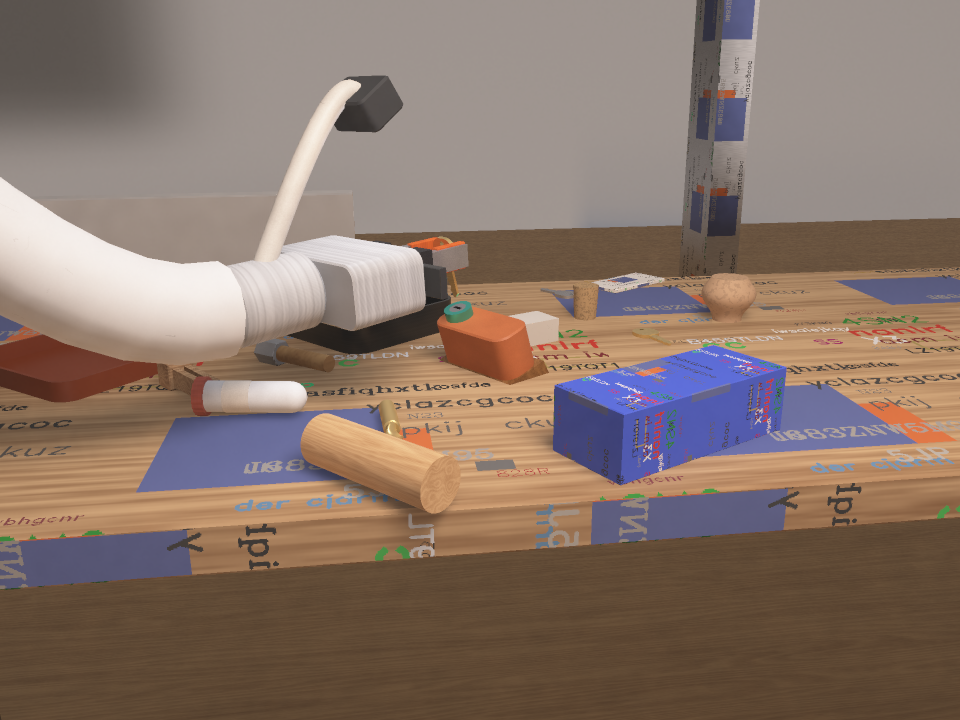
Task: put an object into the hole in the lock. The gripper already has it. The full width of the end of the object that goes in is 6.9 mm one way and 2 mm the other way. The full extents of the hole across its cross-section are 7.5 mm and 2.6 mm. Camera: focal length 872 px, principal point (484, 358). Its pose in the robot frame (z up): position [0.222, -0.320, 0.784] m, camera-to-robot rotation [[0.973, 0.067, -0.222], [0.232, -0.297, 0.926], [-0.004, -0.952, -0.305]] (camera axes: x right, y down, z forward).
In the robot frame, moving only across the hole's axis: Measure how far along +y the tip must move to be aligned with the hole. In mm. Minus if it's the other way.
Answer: 0.2
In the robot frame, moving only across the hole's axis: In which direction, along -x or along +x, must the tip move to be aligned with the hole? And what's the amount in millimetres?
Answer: -x, 1.1 mm
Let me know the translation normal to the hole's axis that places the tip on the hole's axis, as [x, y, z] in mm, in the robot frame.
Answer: [-1.1, 0.2, -0.1]
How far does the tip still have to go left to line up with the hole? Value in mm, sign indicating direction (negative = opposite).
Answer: 1.0
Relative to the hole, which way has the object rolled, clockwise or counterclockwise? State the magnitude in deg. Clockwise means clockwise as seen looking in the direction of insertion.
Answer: Unclear from this view: probably between 24° clockwise and 28° counterclockwise. I'd look again from closer, or from another side.
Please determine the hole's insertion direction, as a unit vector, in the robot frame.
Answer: [0.17, 0.25, -0.95]
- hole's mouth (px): (457, 307)
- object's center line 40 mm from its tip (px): (444, 247)
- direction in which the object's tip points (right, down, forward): [0.20, 0.87, 0.46]
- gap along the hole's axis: 9.7 mm
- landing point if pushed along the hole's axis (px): (458, 307)
